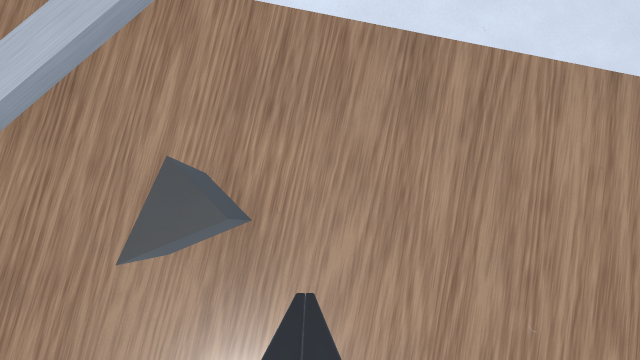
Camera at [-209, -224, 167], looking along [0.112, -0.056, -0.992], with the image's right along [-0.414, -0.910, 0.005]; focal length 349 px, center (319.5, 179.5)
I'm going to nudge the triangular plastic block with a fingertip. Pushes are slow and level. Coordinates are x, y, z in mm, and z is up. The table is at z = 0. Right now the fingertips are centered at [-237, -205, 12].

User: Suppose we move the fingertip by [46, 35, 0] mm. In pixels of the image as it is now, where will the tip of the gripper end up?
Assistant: [188, 237]

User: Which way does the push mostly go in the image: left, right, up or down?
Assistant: left

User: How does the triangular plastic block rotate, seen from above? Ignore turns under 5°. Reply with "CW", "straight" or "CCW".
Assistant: CW
